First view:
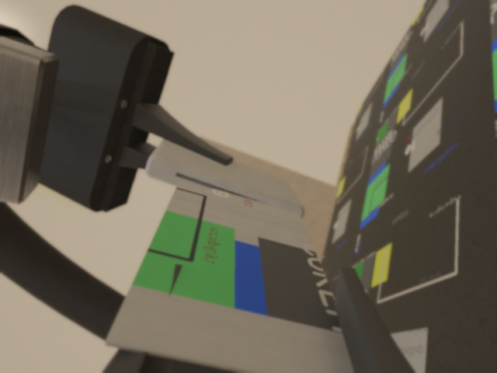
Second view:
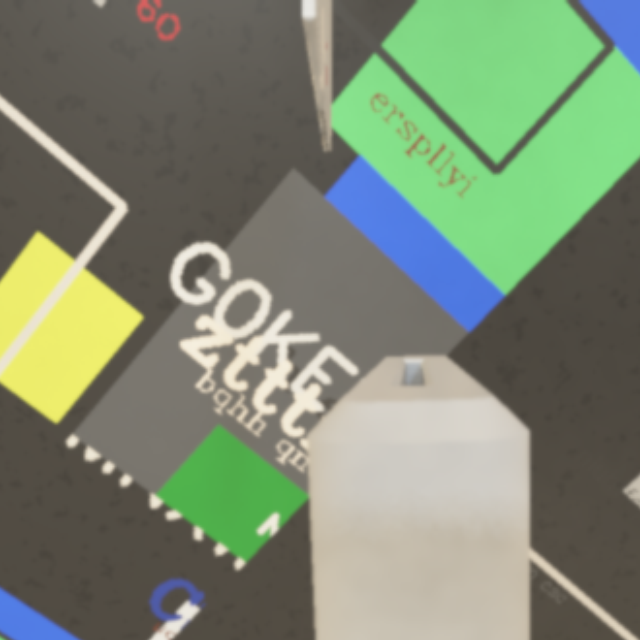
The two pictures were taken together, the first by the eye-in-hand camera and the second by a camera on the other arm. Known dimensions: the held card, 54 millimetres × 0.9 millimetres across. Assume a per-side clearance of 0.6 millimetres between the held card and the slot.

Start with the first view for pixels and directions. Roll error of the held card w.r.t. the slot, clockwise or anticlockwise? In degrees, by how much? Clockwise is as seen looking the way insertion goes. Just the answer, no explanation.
anticlockwise, 4.5 degrees
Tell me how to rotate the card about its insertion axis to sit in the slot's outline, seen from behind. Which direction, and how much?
Clockwise, 4.5 degrees
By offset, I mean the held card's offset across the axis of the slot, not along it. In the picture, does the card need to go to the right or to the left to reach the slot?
It needs to go to the left.
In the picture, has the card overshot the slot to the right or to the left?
It has overshot to the right.
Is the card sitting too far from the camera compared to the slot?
No
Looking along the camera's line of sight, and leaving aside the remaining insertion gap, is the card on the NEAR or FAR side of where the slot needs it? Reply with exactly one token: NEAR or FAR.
NEAR
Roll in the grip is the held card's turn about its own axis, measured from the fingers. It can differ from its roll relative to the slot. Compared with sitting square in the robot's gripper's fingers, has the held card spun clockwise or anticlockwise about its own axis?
clockwise
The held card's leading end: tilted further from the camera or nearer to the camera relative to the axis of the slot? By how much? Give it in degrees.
nearer, 1.5 degrees
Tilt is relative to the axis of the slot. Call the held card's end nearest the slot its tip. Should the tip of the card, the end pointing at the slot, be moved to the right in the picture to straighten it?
No
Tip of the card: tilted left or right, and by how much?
Right by 3.4°
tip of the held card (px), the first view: (240, 197)
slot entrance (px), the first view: (228, 192)
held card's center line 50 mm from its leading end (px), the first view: (243, 264)
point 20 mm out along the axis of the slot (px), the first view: (229, 207)
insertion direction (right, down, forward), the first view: [-0.09, -0.33, 0.94]
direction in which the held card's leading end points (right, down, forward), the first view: [-0.04, -0.36, 0.93]
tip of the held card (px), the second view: (321, 106)
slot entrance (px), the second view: (413, 368)
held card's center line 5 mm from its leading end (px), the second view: (321, 53)
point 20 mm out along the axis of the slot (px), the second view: (408, 167)
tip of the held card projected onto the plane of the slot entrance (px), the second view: (331, 369)
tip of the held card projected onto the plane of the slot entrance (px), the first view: (237, 178)
